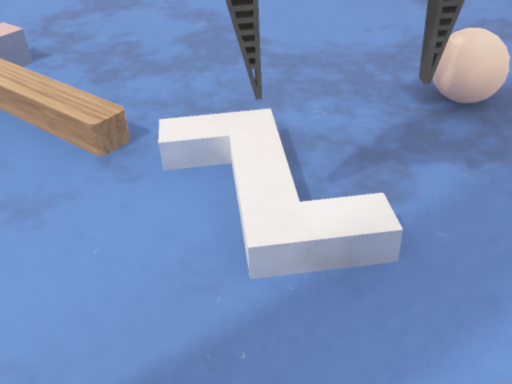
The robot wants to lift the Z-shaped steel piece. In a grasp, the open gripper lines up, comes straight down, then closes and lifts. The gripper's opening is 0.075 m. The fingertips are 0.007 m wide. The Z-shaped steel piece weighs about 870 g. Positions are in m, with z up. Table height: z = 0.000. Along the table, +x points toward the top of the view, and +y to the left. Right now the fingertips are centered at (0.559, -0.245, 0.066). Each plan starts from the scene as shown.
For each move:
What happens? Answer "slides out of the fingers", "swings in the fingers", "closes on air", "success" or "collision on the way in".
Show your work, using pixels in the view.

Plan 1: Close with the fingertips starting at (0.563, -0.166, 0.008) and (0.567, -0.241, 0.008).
Open fingertips: (187, 192) and (327, 181)
Their height above the table: 0.008 m
Way in: clear.
The fingers overlap it by 0.011 m from their tips.
Width at the pads: 0.027 m
Once gripped, the pads press on it head-on.
Weight: about 870 g
Center of mass: (261, 180), 0.003 m horizontally from the middle of where it's gripped
The pads can hold that.
Answer: success

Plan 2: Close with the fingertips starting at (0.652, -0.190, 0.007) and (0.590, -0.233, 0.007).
Open fingertips: (237, 113) and (308, 160)
Their height above the table: 0.007 m
Way in: clear.
The fingers overlap it by 0.012 m from their tips.
They meet a corner or a slope.
That's too steep for friction to hold.
Answer: slides out of the fingers

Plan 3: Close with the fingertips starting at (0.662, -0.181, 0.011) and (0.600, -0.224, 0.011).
Open fingertips: (223, 101) and (291, 145)
Their height above the table: 0.011 m
Way in: clear.
The fingers overlap it by 0.008 m from their tips.
They meet a corner or a slope.
That's too steep for friction to hold.
Answer: slides out of the fingers
